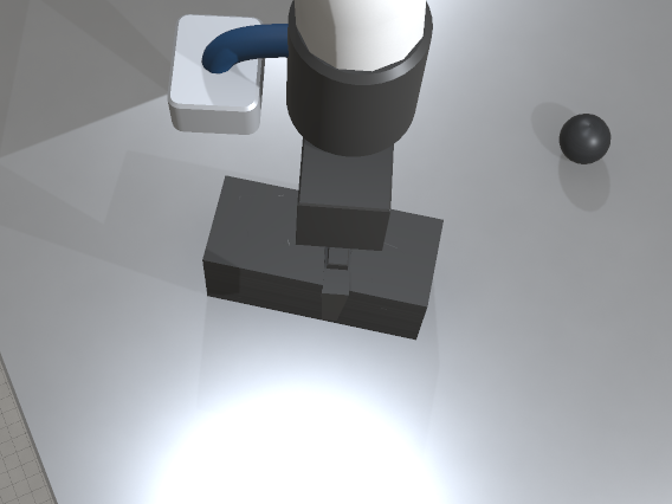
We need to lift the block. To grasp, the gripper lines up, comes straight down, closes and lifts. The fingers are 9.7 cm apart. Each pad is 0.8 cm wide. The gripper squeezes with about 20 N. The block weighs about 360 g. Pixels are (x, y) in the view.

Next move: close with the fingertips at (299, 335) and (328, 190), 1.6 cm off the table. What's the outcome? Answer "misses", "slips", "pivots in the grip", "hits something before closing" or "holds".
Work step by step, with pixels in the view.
Way in: clear.
The fingers overlap it by 4.0 cm from their tips.
Width at the pads: 5.5 cm
Once gripped, the pads press on it head-on.
Weight: about 360 g
Center of mass: (322, 258), 0.5 cm horizontally from the middle of where it's gripped
The pads can hold that.
Answer: holds
